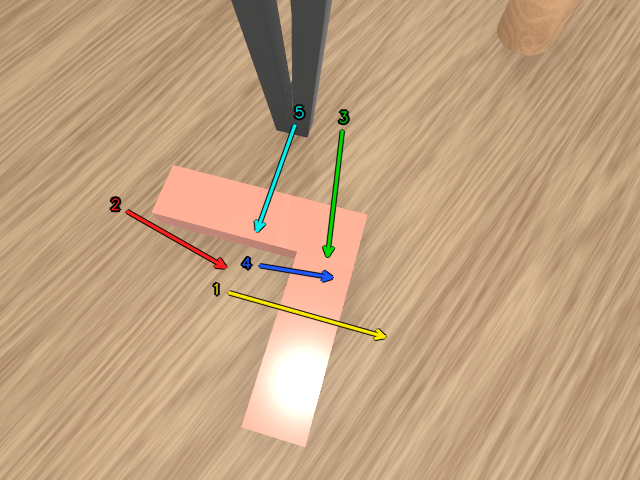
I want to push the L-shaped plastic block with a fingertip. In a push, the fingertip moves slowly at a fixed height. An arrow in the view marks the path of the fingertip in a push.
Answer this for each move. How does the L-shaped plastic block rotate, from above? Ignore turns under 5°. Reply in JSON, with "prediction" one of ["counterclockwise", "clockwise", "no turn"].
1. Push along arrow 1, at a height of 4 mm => {"prediction": "counterclockwise"}
